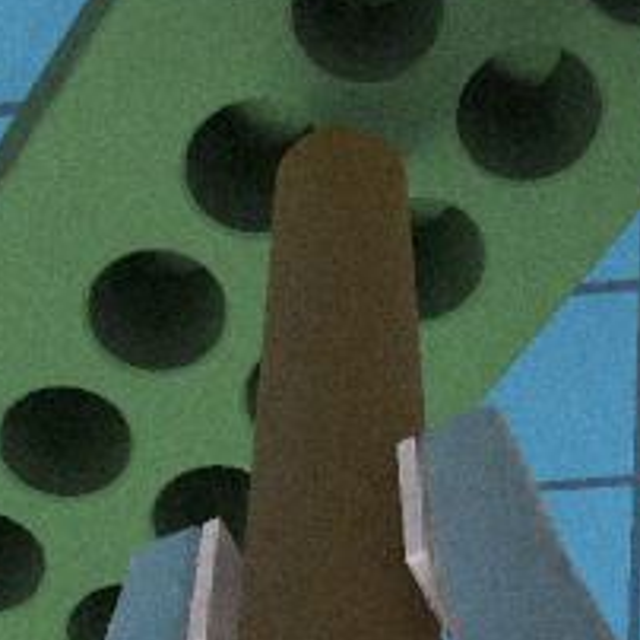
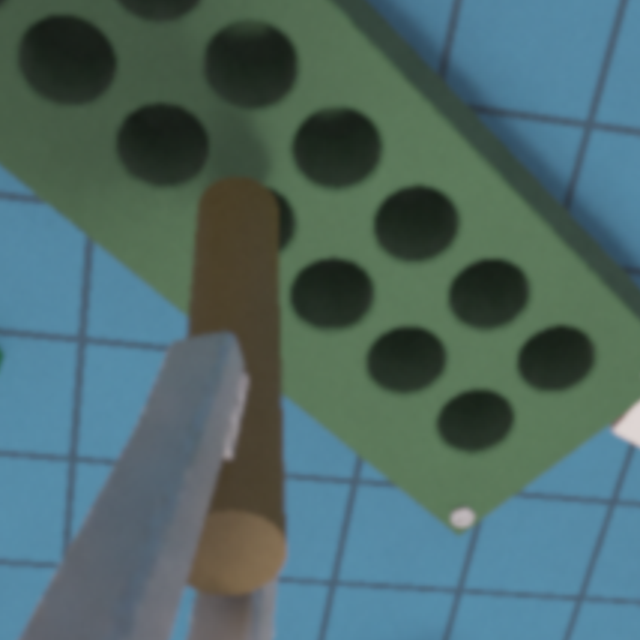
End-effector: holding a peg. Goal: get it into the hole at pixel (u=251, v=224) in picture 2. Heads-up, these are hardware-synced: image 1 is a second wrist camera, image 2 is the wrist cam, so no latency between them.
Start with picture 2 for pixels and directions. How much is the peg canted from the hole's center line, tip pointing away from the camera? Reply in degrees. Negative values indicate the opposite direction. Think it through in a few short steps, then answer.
Tip at [237, 211]
50 mm back along its center line: [232, 383]
If it were straight, that would be at [226, 367]
The difference has a component of 15.8 px farther from the camera
At about 5.54 px/mm, that's 15.8 / 5.54 = 2.9 mm
Its tail end leans asin(2.9 / 50) = 3° that way, so its tip points closer to the camera
So: -3
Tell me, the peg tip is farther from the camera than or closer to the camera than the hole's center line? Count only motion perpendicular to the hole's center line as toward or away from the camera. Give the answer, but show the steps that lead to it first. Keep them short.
Picture 2: tip at [237, 211], hole at [251, 224]
Picture 1: tip at [341, 186], hole at [257, 170]
Let g be the gap along the axis, d the offset away from picture 2's camera, and s the offset to the right in picture 2
s ≈ -2.7 mm
In picture 2 it looks -2.4 mm out along the axis: 0.47 g + 0.88 d + 0.01 s = -2.4
In picture 1 it looks 9.4 mm across the axis (right is positive): -0.99 d + 0.15 s = 9.4
Solving: g = 13.5 mm, d = -9.9 mm
So: Closer
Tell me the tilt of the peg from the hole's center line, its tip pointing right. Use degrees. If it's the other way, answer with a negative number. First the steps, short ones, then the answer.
Tip at [237, 211]
50 mm back along its center line: [232, 383]
If it were straight, that would be at [226, 367]
The difference has a component of 6.7 px right
At about 6.79 px/mm, that's 6.7 / 6.79 = 1.0 mm
Its tail end leans asin(1.0 / 50) = 1° that way, so its tip points left
So: -1
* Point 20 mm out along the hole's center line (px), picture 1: [258, 247]
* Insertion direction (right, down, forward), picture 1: [-0.05, -0.47, 0.88]
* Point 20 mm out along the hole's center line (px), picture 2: [248, 275]
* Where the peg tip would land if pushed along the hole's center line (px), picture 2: [239, 179]
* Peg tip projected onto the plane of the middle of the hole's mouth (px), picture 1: [335, 137]
